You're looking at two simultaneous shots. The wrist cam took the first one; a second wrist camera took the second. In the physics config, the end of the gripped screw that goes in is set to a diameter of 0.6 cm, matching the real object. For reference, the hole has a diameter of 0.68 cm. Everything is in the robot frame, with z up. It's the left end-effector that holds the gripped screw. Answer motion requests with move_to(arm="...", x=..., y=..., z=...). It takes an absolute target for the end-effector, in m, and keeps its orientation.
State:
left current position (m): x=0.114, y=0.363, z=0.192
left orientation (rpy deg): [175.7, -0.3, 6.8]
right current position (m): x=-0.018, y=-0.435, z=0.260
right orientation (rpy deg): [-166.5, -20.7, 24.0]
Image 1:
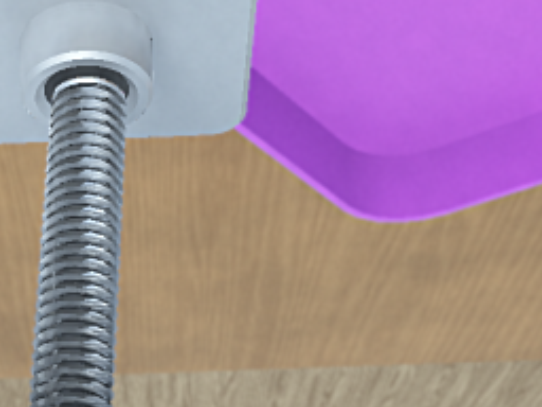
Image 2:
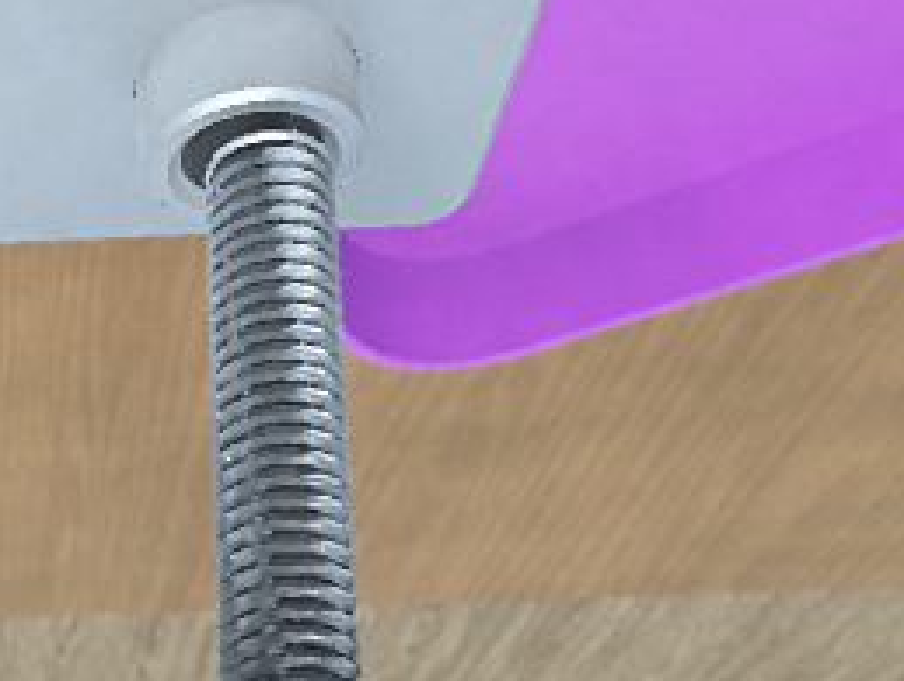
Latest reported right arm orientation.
[-166.5, -20.7, 24.0]
